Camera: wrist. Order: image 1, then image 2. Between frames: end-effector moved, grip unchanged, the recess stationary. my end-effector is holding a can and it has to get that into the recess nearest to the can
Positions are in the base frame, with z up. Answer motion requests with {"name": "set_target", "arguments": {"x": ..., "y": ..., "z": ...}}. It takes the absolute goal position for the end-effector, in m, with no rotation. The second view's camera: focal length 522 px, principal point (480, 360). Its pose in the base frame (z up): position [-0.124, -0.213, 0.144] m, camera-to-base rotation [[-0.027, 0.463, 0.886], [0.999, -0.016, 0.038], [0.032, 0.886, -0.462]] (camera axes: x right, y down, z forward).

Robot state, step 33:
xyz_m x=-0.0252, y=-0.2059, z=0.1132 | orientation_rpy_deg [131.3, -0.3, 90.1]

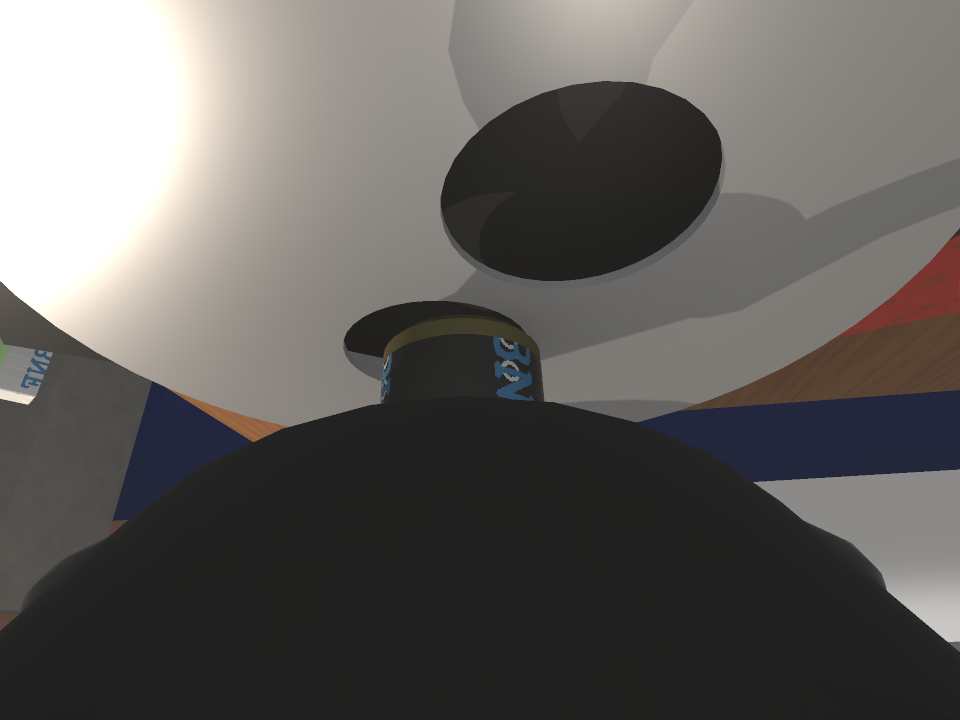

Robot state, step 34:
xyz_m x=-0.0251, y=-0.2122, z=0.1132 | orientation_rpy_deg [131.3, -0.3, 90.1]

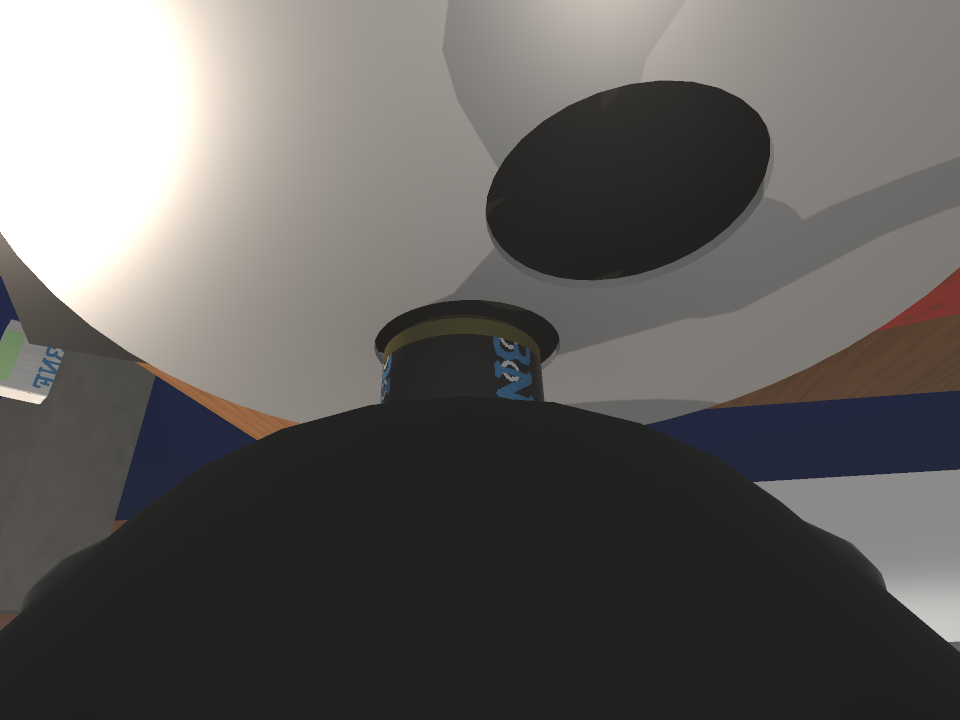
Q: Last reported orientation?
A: [131.3, -0.3, 90.1]

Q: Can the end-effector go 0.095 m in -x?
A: {"name": "set_target", "arguments": {"x": -0.1201, "y": -0.2122, "z": 0.1132}}

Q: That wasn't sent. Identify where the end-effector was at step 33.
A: x=-0.0252, y=-0.2059, z=0.1132
